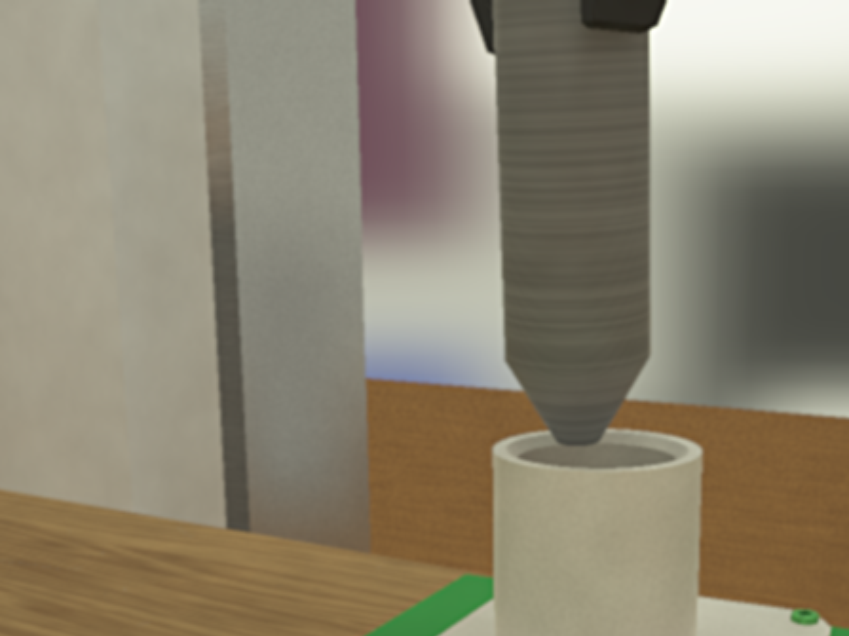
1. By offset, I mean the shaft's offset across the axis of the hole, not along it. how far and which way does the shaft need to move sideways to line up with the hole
3.2 mm right

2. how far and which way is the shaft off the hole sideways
3.2 mm left

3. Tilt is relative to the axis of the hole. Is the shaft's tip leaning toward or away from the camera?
It's leaning away from the camera.

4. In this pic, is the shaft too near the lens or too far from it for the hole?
Too far

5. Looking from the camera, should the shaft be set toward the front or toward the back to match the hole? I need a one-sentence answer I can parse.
It should be set toward the front.

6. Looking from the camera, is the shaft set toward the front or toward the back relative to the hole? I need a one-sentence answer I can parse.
It is set toward the back.
